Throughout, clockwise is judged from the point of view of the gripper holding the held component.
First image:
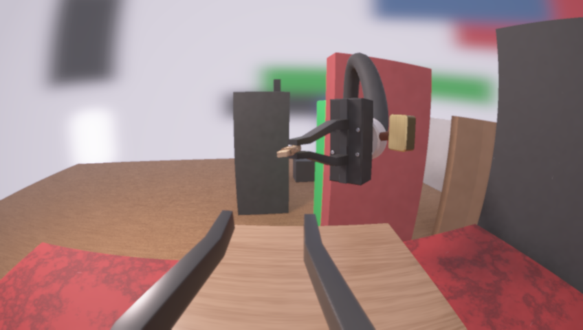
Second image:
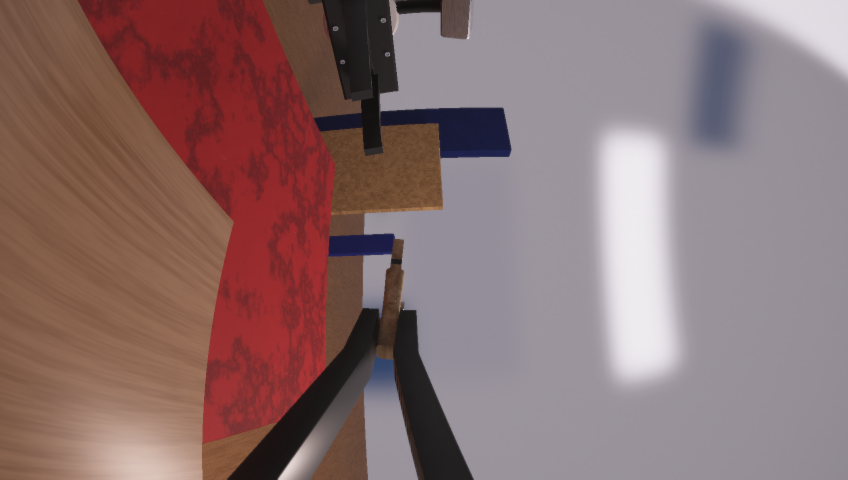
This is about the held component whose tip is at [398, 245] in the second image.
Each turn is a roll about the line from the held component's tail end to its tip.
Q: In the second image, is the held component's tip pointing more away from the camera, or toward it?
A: Away
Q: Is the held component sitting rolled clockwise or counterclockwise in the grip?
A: Clockwise
